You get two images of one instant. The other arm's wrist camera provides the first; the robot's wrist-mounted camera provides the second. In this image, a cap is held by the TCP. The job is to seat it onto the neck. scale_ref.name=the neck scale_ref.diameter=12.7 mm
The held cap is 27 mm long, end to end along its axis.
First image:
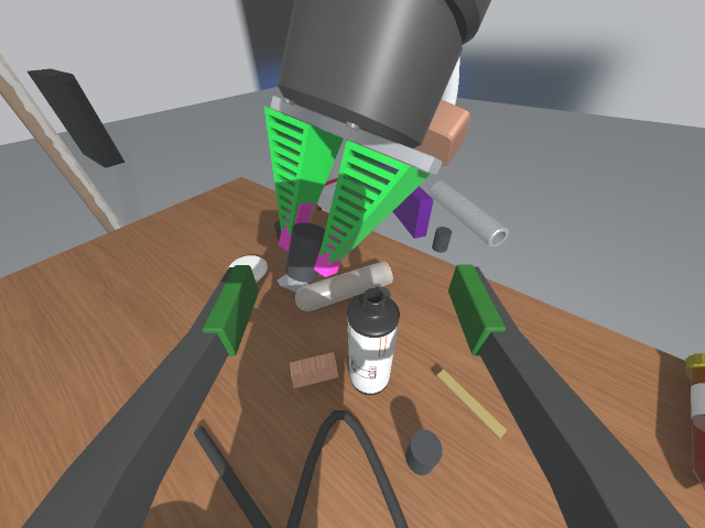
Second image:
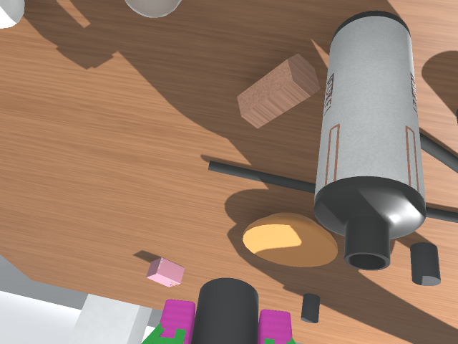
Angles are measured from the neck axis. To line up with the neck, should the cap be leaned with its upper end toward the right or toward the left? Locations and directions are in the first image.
Its upper end should be leaned toward the left.

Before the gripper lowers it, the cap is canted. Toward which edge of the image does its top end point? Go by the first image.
Right

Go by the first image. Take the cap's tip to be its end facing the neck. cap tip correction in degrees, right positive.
17

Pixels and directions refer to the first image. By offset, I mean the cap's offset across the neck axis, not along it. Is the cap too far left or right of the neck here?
left

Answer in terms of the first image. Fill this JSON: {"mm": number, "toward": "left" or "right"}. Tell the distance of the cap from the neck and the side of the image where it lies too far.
{"mm": 40.5, "toward": "left"}

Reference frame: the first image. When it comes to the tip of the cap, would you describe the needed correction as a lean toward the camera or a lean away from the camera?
Away

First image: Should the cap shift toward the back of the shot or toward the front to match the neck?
Toward the front

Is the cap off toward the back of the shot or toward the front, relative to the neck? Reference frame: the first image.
Toward the back
